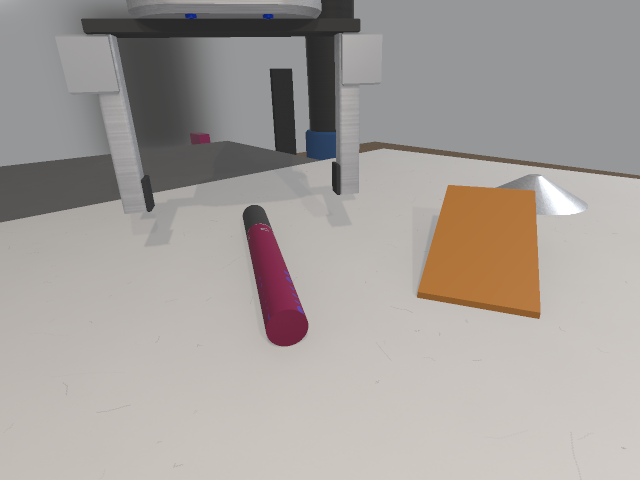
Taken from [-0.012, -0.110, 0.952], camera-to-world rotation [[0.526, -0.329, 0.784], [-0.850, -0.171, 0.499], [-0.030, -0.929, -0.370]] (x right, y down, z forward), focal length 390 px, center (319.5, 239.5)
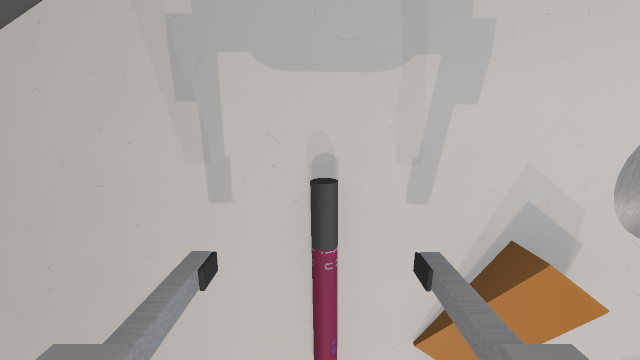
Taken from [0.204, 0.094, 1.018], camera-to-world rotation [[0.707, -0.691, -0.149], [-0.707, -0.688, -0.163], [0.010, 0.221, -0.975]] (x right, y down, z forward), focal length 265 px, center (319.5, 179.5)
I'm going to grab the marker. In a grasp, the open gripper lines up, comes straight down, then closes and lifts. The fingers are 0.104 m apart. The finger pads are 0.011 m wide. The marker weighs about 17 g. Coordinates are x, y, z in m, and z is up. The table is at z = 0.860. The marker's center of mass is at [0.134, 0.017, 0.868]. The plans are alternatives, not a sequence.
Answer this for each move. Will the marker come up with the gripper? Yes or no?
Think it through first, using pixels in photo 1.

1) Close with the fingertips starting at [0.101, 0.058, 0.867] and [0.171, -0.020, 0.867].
Open fingertips: [165, 264] and [358, 245]
Their height above the table: 0.007 m
Way in: clear.
The fingers overlap it by 0.009 m from their tips.
Width at the pads: 0.016 m
Once gripped, the pads press on it head-on.
Weight: about 17 g
Center of mass: [265, 254], 0.003 m horizontally from the middle of where it's gripped
The pads can hold that.
Answer: Yes

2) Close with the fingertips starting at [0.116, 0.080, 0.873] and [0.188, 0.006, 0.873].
Open fingertips: [159, 237] and [334, 219]
Their height above the table: 0.013 m
Way in: clear.
The fingers overlap it by 0.003 m from their tips.
They meet a corner or a slope.
That's too steep for friction to hold.
Answer: No

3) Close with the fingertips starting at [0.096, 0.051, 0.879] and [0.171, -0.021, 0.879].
Open fingertips: [161, 248] and [361, 225]
Their height above the table: 0.019 m
Way in: clear.
Between the pads: nothing. They close 0.003 m short of it.
Answer: No

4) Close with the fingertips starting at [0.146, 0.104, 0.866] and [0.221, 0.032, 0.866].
Open fingertips: [176, 226] and [326, 210]
Their height above the table: 0.006 m
Way in: clear.
The fingers overlap it by 0.010 m from their tips.
Width at the pads: 0.015 m
Once gripped, the pads press on it head-on.
Weight: about 17 g
Center of mass: [265, 254], 0.068 m horizontally from the middle of where it's gripped
The pads can hold that.
Answer: Yes

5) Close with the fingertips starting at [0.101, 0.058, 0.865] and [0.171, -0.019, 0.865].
Open fingertips: [165, 268] and [357, 249]
Their height above the table: 0.005 m
Way in: clear.
The fingers overlap it by 0.011 m from their tips.
Width at the pads: 0.016 m
Once gripped, the pads press on it head-on.
Weight: about 17 g
Center of mass: [265, 254], 0.003 m horizontally from the middle of where it's gripped
The pads can hold that.
Answer: Yes

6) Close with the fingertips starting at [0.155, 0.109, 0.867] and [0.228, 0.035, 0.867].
Open fingertips: [182, 220] and [327, 206]
Their height above the table: 0.007 m
Way in: clear.
Between the pads: nothing. They close 0.004 m to the side of it.
Answer: No
